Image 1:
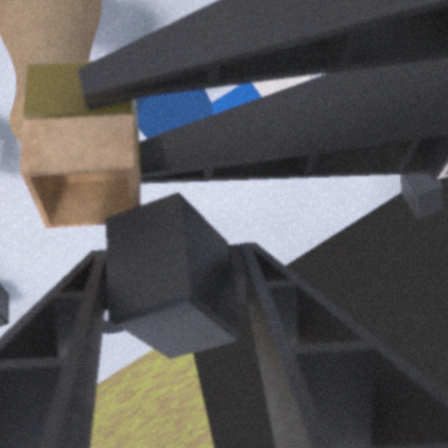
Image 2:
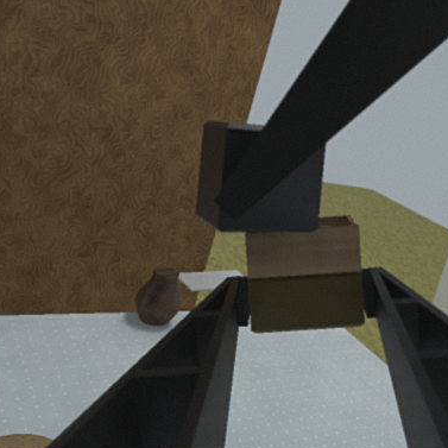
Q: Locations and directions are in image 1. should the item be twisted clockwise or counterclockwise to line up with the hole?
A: clockwise
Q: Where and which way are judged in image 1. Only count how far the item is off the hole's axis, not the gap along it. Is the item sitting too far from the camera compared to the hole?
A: Yes
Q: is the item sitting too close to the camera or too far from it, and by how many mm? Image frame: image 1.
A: too far from the camera, 9.4 mm
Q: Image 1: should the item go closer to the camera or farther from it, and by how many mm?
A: closer to the camera, 9.4 mm
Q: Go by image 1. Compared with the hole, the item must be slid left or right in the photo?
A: Left
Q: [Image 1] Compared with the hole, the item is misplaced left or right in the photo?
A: Right
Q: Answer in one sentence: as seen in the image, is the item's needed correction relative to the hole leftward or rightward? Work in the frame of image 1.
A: Its needed correction is leftward.
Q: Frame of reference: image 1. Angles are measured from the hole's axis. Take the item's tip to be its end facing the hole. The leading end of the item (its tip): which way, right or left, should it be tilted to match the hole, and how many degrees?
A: Right, 2°
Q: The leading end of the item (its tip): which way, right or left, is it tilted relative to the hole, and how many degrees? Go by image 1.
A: Left, 2°
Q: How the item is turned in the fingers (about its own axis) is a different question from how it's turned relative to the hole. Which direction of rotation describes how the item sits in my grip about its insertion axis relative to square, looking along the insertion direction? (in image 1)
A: Counterclockwise
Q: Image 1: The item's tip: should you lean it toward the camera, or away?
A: toward
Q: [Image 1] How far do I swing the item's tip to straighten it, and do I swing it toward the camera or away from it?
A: 9°, toward the camera
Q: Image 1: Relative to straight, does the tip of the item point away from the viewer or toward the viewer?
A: away
